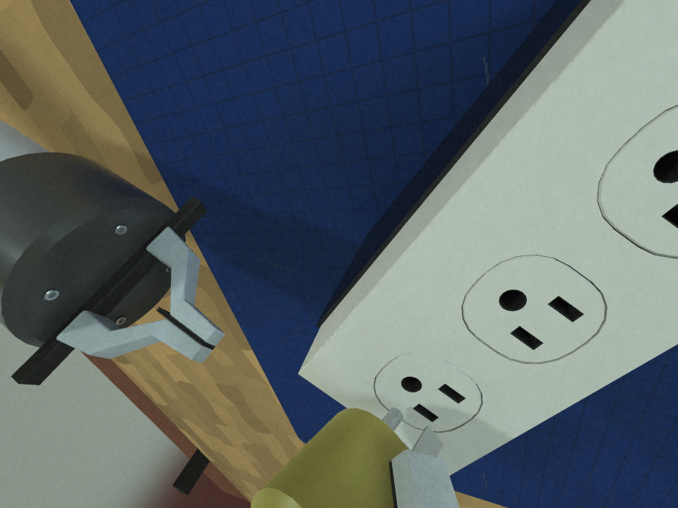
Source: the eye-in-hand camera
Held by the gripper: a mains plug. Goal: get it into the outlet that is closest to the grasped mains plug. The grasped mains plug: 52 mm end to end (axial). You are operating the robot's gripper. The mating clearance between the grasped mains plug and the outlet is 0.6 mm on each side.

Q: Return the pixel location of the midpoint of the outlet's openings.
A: [425, 394]
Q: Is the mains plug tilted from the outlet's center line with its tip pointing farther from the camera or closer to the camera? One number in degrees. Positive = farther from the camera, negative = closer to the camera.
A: 11
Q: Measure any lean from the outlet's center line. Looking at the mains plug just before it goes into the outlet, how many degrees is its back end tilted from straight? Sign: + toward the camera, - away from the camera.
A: +11°
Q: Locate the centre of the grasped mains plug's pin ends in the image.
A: [410, 429]
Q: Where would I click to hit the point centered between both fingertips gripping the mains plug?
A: [376, 488]
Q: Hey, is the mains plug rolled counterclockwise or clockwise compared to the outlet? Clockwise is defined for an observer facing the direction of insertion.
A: counterclockwise
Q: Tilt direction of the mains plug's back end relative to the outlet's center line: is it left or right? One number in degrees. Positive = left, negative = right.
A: 22
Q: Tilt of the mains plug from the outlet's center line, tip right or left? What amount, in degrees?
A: right, 22°
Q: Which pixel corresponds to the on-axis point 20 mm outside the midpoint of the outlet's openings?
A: [426, 452]
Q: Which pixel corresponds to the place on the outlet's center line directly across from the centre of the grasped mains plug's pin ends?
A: [426, 413]
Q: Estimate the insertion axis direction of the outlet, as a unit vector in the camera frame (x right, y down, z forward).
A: [0.25, -0.38, 0.89]
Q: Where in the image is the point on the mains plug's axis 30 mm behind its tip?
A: [360, 503]
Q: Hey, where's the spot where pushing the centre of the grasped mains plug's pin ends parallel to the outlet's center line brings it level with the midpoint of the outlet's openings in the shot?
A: [411, 410]
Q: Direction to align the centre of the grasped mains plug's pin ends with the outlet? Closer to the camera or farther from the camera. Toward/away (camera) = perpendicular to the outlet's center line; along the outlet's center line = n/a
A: closer
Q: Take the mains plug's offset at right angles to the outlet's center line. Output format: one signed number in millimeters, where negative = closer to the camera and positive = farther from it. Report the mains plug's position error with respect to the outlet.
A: 8.0
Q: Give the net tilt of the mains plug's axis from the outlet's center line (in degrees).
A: 24°
